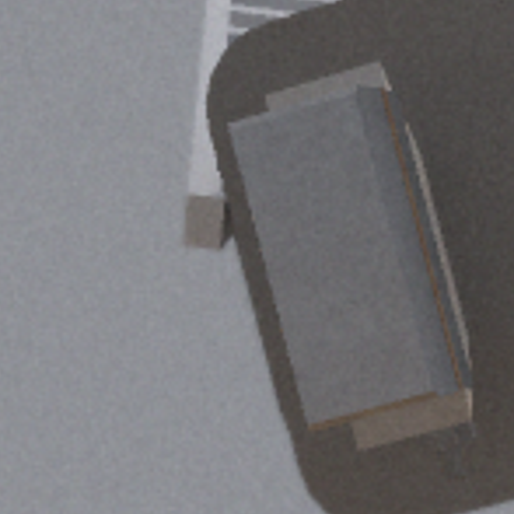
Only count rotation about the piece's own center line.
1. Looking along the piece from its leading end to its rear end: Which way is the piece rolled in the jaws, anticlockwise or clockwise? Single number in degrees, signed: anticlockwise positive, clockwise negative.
24
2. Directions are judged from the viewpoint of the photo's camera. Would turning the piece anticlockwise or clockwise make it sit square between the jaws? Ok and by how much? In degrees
Clockwise, 24°
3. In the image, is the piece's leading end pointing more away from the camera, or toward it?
Toward
